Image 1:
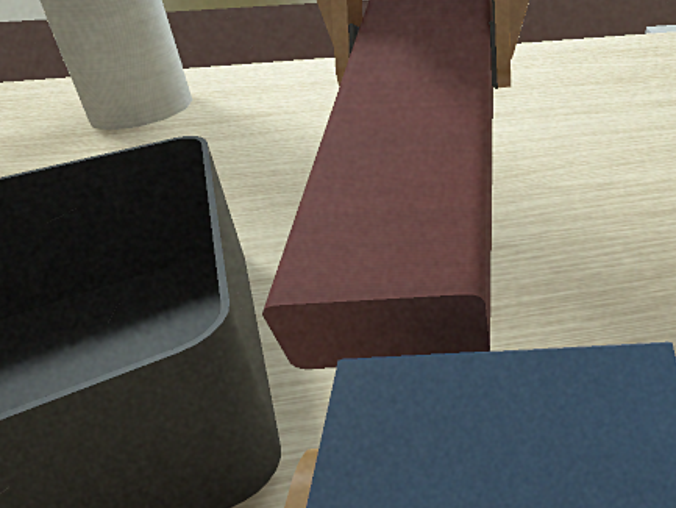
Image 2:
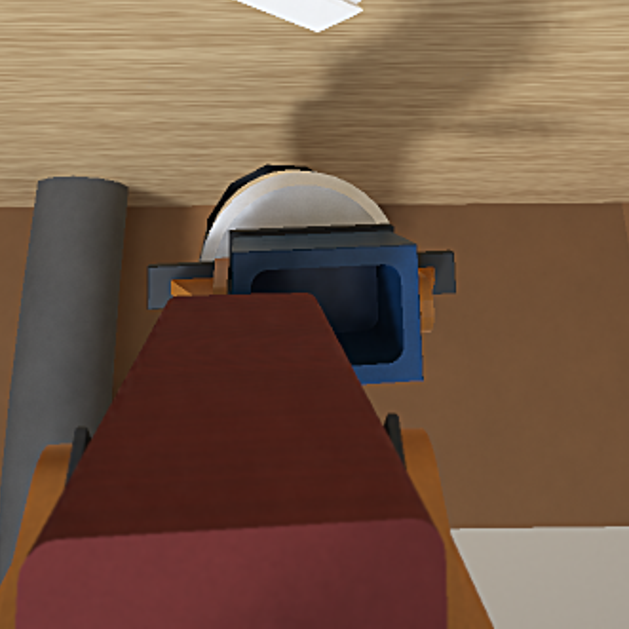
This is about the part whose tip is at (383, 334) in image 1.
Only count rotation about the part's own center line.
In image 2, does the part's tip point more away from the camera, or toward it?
away
